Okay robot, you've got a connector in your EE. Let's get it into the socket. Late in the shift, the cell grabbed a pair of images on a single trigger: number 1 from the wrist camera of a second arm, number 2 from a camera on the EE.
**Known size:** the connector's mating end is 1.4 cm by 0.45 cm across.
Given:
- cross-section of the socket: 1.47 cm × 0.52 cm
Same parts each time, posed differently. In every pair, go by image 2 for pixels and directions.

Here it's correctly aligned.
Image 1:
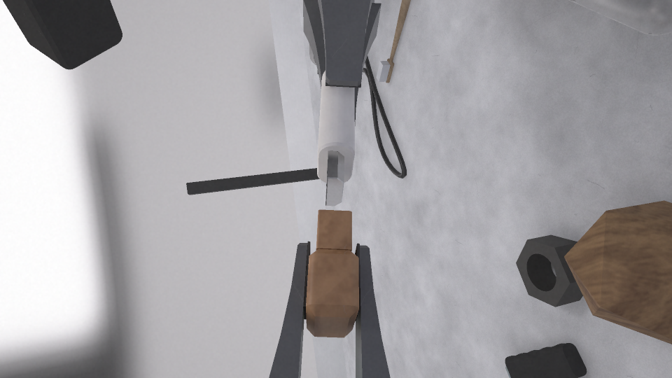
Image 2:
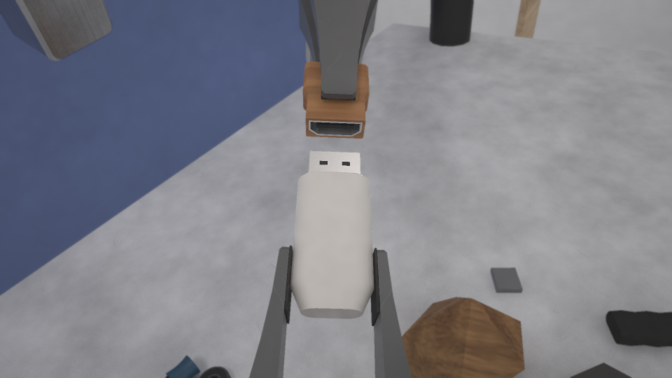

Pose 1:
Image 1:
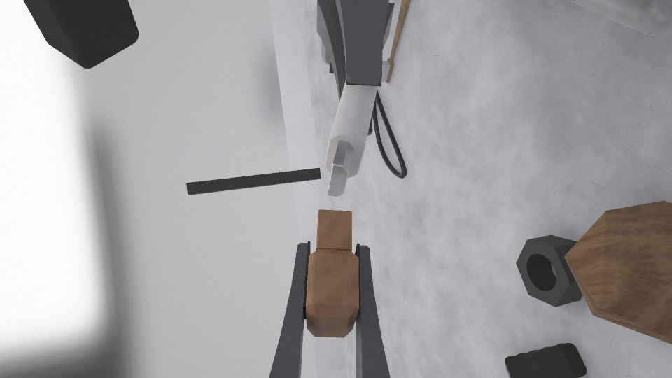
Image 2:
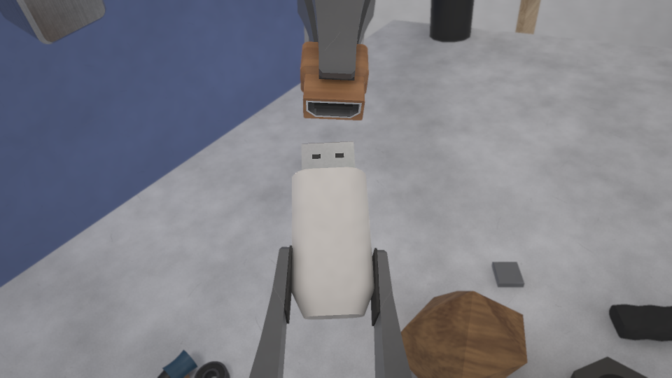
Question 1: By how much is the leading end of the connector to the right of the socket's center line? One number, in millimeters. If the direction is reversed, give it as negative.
-1
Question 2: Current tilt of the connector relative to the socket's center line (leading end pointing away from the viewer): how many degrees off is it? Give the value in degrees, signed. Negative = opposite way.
-10
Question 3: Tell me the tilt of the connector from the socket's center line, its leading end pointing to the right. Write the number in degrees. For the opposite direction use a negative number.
-3
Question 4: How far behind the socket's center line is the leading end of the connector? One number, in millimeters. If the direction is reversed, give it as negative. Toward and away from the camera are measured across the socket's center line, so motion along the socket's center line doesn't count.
1
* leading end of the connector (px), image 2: (327, 146)
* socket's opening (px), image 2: (333, 109)
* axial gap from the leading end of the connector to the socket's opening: 13 mm

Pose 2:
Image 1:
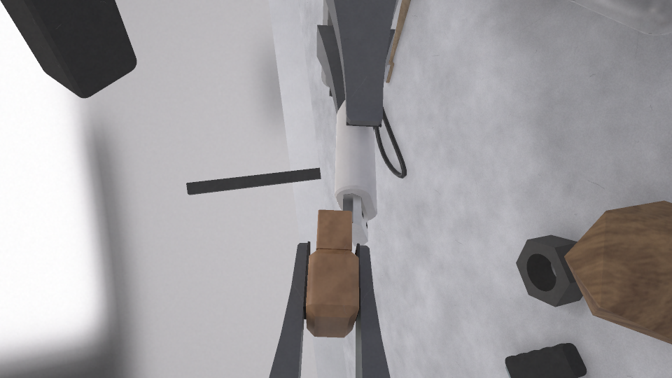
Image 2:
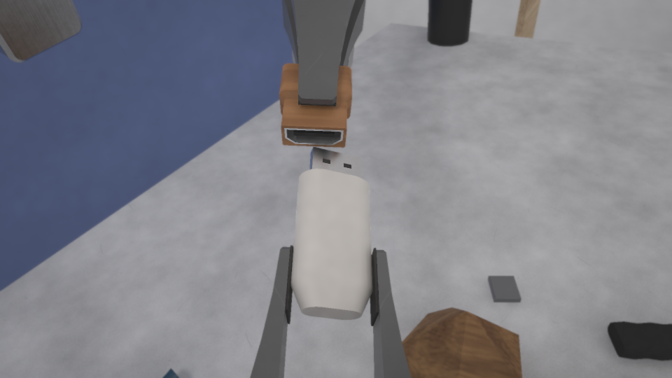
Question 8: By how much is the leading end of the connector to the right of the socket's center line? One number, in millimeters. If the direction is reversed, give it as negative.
6
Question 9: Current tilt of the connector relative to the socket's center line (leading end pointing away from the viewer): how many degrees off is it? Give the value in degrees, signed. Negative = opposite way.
0
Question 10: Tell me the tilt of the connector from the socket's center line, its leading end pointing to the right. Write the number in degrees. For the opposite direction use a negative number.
0
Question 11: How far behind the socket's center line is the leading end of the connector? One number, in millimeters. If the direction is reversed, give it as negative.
7
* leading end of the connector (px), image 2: (334, 156)
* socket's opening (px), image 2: (313, 136)
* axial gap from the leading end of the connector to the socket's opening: 1 mm
